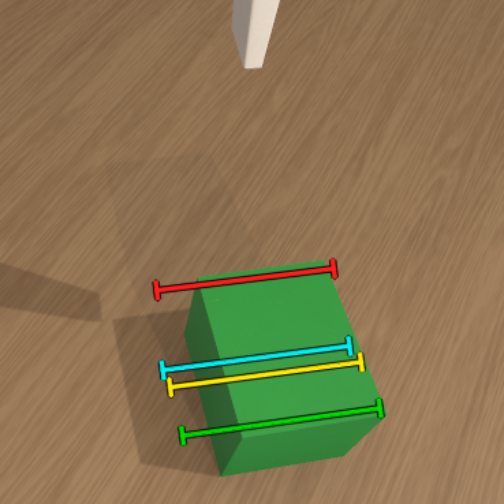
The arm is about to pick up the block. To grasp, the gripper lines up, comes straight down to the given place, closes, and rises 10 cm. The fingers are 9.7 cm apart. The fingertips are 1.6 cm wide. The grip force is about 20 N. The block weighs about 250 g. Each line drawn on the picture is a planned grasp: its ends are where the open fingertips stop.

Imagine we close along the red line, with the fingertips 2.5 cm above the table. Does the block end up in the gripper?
No
